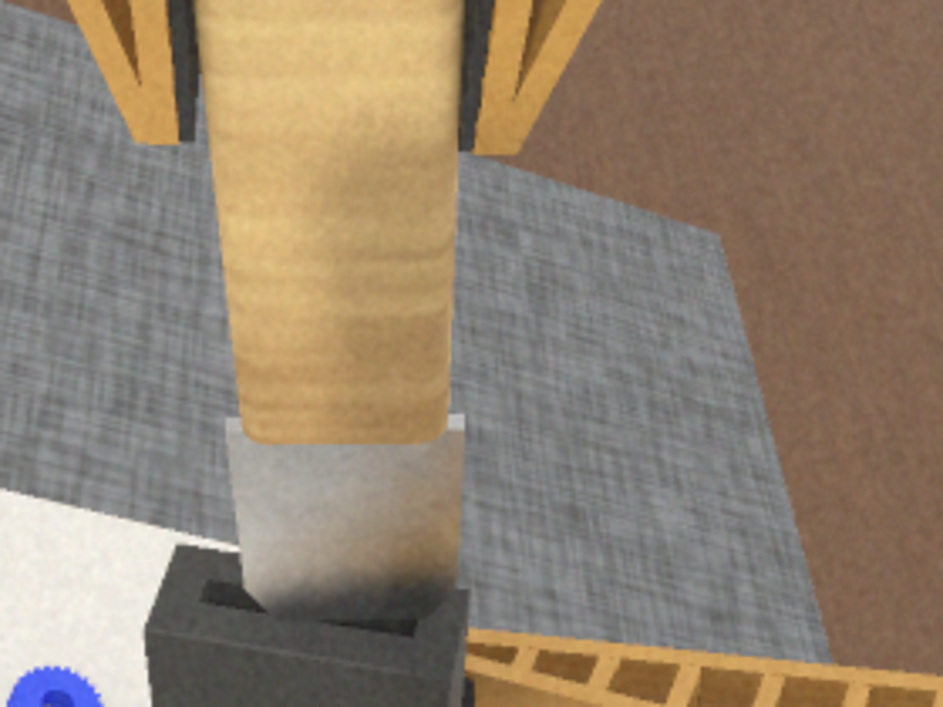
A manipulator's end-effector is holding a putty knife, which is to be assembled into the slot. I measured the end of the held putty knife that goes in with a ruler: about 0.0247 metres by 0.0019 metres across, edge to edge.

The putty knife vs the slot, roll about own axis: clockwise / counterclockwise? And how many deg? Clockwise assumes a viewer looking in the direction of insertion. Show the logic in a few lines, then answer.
Across its tip, its midline runs from (277,617) to (427,616)
Matched to the slot, that would run from (279,604) to (425,629)
So it's rolled about 12° counterclockwise
So: Counterclockwise, 12°
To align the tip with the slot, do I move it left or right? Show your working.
Tip at (352,616), slot at (308,608)
Gap along the axis ≈ 0.4 mm
Pushed straight in, it lands at (352,619)
Its miss has a component of 43.3 px right
Scale that way ≈ 8.27 px/mm
Offset = 43.3 / 8.27 = 5.2 mm
So: Left
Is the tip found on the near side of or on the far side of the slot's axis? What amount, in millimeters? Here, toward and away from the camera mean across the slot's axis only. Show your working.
Tip at (352,616), slot at (308,608)
Gap along the axis ≈ 0.4 mm
Pushed straight in, it lands at (352,619)
Its miss has a component of 11.6 px to the near side
Scale that way ≈ 6.33 px/mm
Offset = 11.6 / 6.33 = 1.8 mm
So: Near side, 1.8 mm
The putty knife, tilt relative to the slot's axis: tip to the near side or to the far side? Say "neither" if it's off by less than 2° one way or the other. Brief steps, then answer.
If it were straight, the putty knife would be seen about 40° from end-on
It's seen about 31° from end-on
Its rear end leans 40 - 31 = 9° to the near side, so its tip points to the far side
So: Far side
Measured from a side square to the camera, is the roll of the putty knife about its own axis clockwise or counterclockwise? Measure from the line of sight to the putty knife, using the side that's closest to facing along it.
Clockwise
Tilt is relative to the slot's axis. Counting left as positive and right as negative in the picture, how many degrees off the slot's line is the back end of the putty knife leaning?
2°
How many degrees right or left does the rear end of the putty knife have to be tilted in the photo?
2° right.
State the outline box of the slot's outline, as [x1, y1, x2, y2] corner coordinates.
[198, 579, 419, 637]
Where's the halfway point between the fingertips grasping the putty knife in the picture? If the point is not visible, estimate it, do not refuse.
(327,104)
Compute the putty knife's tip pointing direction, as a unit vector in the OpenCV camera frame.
[0.01, 0.60, 0.80]
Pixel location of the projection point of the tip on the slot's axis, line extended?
(308,605)
